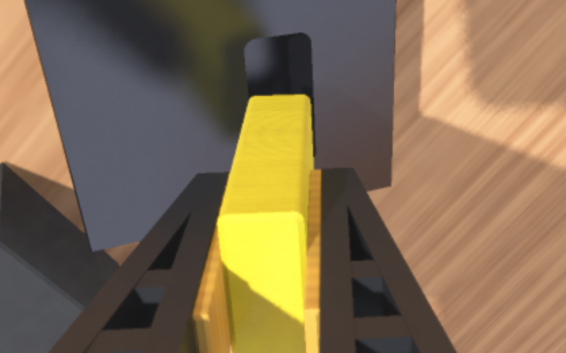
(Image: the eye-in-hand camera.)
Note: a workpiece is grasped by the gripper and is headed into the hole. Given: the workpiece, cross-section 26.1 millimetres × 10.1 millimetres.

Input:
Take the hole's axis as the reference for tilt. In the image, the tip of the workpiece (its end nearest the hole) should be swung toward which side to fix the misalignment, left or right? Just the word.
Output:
left

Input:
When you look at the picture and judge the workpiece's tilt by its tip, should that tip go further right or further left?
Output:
The tip should go further left.

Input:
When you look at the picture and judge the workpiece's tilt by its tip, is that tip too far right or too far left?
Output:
The tip is too far right.

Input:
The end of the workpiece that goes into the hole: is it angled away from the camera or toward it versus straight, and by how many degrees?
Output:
Away from the camera, 15°

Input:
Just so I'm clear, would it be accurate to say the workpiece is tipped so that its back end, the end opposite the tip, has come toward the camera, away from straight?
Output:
Yes

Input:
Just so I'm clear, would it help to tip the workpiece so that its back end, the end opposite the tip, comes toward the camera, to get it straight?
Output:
No

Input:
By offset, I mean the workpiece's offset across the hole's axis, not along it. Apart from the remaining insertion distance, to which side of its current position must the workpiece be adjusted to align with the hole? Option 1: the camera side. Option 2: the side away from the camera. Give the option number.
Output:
1

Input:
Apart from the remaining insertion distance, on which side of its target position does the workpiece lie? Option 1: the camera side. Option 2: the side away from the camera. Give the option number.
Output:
2

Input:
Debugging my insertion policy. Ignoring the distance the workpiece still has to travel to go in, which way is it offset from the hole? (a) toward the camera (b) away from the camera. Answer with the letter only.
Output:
b

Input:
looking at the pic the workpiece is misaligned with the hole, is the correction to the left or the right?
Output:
to the right

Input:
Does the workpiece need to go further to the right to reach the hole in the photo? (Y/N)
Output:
Y

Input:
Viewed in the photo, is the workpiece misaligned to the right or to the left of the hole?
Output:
Left
